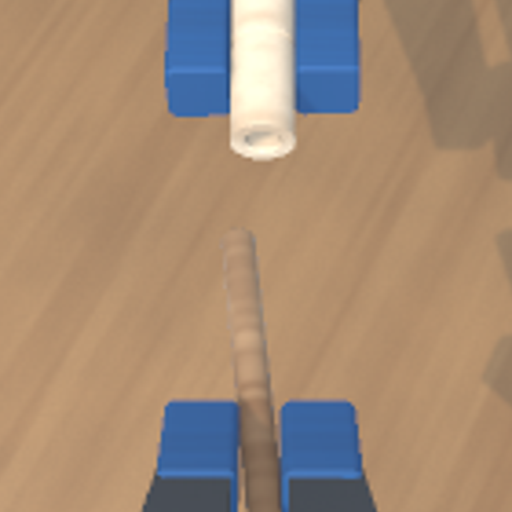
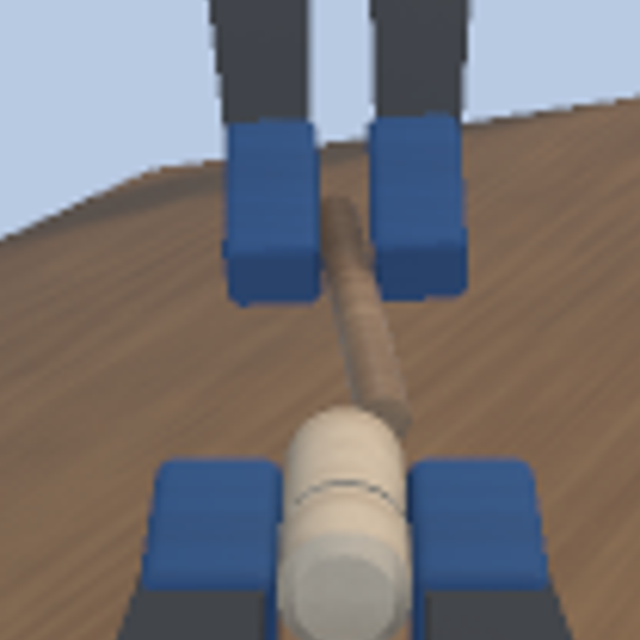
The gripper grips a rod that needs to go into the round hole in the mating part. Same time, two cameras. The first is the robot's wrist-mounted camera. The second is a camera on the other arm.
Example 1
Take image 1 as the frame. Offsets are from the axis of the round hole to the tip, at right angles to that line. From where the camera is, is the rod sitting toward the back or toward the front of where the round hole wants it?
back
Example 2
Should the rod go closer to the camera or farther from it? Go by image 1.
Closer
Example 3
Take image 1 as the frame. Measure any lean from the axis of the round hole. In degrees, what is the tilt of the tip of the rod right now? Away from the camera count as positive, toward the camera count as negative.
+9°
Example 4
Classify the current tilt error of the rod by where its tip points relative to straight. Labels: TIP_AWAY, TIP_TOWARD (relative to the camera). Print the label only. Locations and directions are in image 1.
TIP_AWAY
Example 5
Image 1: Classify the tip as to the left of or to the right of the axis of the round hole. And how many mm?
3.2 mm left
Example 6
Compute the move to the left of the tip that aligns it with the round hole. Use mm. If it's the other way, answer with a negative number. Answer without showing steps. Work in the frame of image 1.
-3.2
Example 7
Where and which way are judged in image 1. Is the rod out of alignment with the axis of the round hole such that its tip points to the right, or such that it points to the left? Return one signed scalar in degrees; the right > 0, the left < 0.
-5
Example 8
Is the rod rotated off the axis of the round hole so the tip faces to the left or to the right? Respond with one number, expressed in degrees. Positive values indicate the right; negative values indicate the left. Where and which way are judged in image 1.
-5
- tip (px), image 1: (237, 235)
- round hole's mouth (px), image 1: (262, 142)
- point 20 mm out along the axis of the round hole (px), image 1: (262, 279)
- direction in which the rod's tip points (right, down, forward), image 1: [-0.09, -0.86, 0.50]
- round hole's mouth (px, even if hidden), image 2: (344, 463)
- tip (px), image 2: (385, 425)
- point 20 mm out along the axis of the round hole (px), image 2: (344, 376)
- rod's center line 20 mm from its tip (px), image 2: (359, 316)
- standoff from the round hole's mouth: 12.9 mm
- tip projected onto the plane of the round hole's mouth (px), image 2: (388, 485)
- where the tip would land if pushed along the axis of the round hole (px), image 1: (238, 149)
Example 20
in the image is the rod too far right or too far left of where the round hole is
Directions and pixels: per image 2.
too far right
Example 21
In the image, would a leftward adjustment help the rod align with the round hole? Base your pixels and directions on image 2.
Yes
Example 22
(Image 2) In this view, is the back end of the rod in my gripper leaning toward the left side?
Yes
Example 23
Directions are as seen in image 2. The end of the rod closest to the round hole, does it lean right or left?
It leans right.
